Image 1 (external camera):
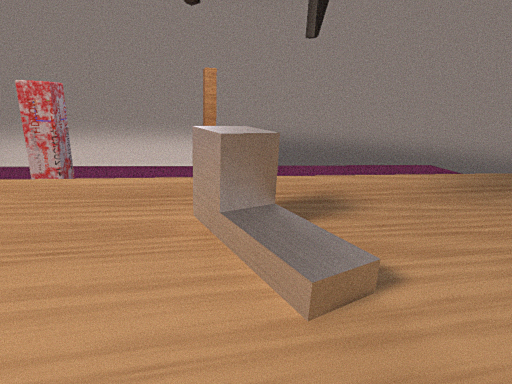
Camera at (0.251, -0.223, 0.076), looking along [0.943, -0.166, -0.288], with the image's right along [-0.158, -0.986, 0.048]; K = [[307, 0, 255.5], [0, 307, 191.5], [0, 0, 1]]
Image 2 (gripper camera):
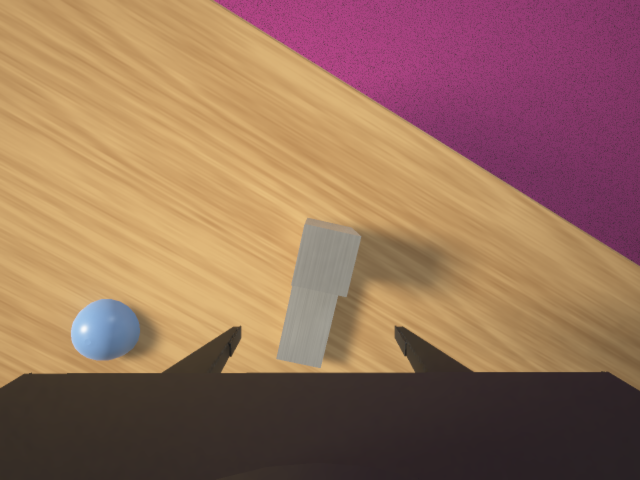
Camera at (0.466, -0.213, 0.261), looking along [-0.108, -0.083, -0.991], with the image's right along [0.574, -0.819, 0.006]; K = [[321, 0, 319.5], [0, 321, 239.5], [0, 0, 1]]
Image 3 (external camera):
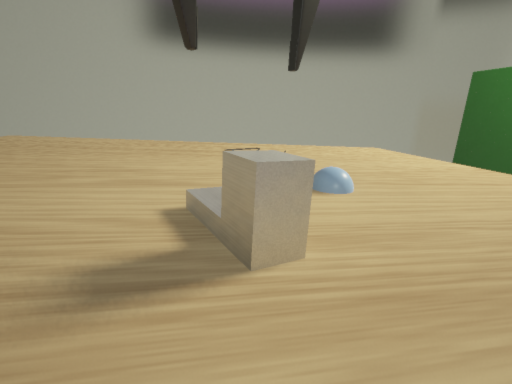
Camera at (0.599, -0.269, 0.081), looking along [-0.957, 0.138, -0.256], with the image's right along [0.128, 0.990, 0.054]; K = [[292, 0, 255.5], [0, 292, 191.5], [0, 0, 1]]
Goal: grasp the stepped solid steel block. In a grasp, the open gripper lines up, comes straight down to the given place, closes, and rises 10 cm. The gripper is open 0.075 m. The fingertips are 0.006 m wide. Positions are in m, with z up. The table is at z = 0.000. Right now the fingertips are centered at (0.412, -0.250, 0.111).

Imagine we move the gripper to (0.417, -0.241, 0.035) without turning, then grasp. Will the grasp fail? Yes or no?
No
